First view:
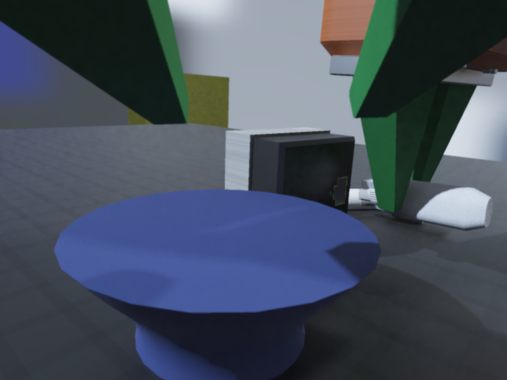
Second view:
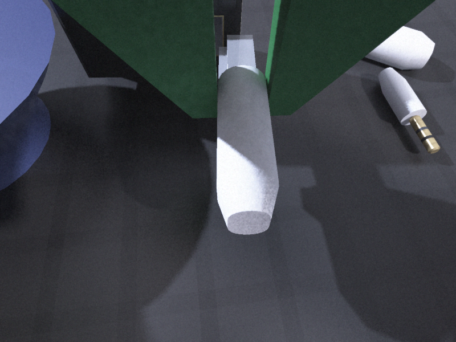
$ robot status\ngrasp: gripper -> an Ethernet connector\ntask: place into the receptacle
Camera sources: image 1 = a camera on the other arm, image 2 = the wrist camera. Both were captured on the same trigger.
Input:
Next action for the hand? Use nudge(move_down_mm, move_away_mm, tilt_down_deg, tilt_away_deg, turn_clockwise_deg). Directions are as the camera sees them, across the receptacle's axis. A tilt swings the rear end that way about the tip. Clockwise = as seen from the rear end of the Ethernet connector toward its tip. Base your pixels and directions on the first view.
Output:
nudge(2.2, -7.7, 4, 2, 1)
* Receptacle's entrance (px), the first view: [341, 191]
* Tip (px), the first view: [365, 191]
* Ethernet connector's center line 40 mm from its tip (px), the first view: [459, 207]
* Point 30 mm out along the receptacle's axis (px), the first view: [404, 207]
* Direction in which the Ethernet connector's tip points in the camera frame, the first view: [-0.66, -0.15, 0.73]
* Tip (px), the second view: [239, 54]
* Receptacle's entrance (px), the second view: [210, 37]
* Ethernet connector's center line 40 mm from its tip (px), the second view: [246, 177]
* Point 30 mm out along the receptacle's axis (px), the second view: [209, 119]
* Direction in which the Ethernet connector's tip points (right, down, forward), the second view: [-0.01, -0.84, 0.55]
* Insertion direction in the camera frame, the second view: [-0.03, -0.87, 0.49]
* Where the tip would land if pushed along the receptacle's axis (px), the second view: [237, 36]
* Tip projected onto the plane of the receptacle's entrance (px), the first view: [351, 188]
